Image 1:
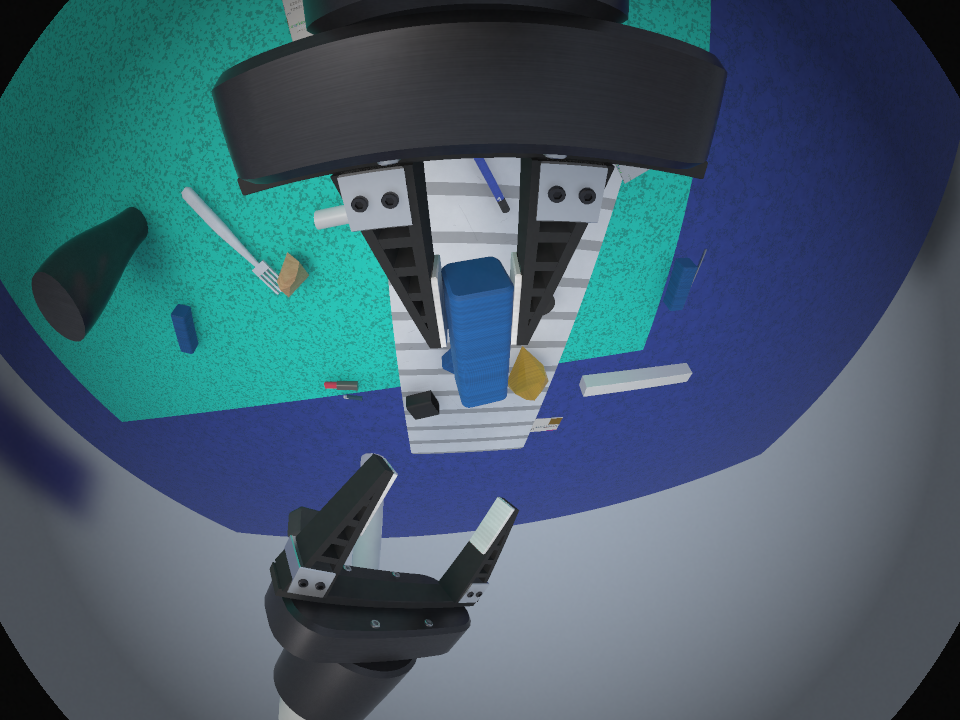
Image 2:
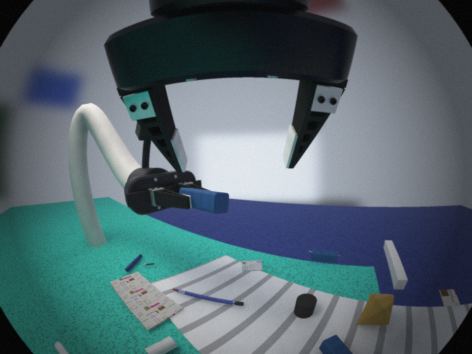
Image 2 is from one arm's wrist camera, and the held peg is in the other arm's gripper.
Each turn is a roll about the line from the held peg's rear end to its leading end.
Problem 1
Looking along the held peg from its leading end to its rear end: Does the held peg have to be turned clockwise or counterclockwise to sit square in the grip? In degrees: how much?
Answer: counterclockwise, 13 degrees
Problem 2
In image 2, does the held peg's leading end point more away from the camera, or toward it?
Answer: toward
